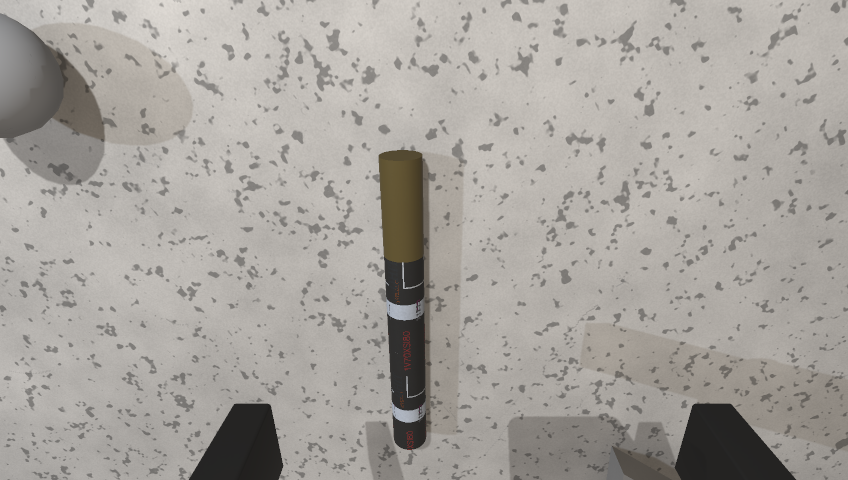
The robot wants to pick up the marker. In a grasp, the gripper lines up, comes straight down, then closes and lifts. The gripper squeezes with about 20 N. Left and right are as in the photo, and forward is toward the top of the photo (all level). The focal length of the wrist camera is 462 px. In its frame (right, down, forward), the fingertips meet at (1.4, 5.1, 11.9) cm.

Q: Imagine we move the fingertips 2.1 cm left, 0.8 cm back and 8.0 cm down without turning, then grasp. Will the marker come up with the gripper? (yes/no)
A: yes

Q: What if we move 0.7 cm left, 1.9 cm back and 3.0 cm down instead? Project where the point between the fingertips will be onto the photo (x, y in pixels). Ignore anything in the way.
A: (446, 408)
